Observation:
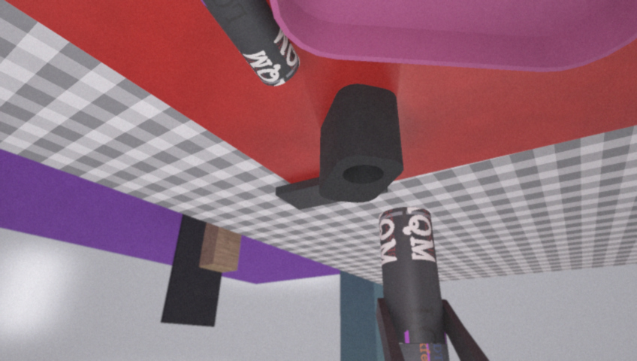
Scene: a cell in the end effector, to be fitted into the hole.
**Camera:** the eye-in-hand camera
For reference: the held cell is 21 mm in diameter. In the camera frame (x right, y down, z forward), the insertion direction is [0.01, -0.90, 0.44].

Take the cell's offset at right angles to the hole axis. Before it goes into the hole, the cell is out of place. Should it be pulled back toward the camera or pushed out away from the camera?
Pushed out
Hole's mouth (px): (363, 174)
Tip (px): (404, 215)
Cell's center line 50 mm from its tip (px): (416, 350)
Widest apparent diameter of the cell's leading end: 52 px
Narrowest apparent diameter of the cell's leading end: 18 px
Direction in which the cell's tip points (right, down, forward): [0.01, -0.90, 0.44]
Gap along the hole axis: 0.0351 m
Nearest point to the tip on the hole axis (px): (365, 237)
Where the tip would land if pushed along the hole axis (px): (397, 143)
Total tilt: 0 degrees
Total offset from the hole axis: 0.0340 m
